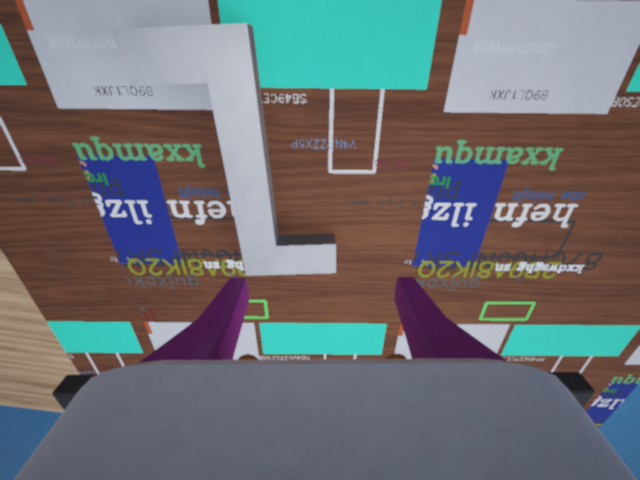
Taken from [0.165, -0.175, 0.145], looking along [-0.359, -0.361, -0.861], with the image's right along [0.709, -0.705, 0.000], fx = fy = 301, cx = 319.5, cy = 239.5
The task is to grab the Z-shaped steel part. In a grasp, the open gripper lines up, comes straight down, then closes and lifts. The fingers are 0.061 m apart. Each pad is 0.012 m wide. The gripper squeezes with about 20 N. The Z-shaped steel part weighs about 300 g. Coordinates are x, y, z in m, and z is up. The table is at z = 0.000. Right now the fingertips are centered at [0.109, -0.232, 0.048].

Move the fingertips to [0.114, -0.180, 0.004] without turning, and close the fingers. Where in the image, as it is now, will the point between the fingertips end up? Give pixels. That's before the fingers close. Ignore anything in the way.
[250, 160]

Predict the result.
It's held firmly, and lifts cleanly.
